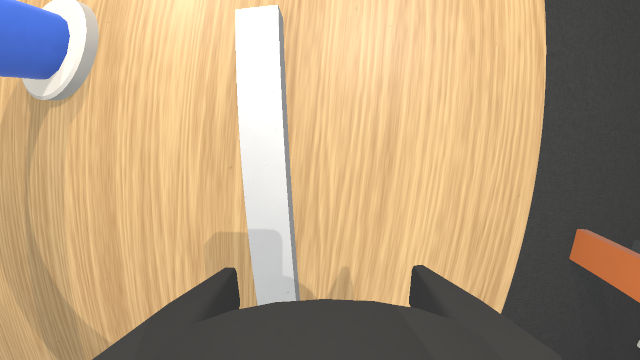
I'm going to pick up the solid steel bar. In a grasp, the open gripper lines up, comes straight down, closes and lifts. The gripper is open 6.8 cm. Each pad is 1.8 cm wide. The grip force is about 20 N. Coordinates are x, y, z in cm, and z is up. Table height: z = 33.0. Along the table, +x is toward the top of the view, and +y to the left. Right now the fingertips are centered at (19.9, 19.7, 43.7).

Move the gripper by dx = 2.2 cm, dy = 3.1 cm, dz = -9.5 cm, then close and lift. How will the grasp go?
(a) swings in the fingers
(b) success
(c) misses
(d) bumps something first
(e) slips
b

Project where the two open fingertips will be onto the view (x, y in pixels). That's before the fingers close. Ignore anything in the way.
(226, 187) and (328, 186)

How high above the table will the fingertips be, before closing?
1.2 cm

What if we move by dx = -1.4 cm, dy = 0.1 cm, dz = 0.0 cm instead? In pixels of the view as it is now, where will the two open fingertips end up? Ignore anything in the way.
(239, 315) and (404, 313)

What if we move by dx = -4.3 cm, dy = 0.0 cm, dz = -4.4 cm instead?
(263, 316) and (383, 315)

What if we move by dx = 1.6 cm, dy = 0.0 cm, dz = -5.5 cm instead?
(260, 211) and (387, 210)

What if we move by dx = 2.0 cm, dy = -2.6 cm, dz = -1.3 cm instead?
(303, 229) and (462, 224)
